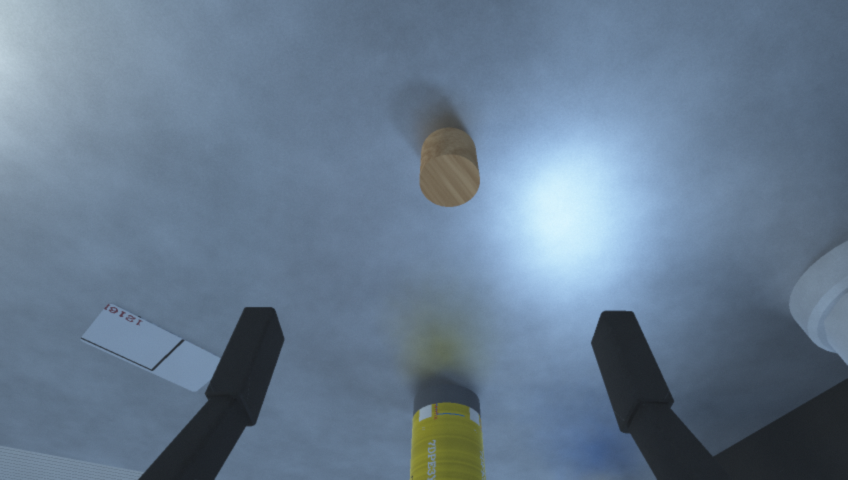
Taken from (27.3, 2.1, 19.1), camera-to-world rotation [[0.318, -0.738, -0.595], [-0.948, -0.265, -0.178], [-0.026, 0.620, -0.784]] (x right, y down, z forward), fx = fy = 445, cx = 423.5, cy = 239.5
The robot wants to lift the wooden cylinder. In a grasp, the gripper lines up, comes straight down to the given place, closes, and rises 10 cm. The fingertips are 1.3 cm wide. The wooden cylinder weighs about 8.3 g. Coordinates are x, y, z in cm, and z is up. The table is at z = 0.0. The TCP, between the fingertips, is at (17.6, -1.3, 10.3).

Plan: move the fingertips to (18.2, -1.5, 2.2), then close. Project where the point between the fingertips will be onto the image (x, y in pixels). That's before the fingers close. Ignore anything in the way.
(446, 174)

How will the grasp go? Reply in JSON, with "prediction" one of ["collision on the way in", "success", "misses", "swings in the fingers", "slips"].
{"prediction": "success"}

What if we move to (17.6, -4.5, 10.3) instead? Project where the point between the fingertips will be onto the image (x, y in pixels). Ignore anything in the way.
(531, 349)

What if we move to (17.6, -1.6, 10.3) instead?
(446, 328)

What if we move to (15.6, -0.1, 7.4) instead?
(386, 291)

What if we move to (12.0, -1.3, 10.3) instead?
(386, 419)

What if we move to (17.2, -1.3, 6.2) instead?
(433, 248)

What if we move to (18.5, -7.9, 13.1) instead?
(681, 444)

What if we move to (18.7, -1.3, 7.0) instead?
(447, 231)

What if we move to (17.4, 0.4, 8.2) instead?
(385, 269)
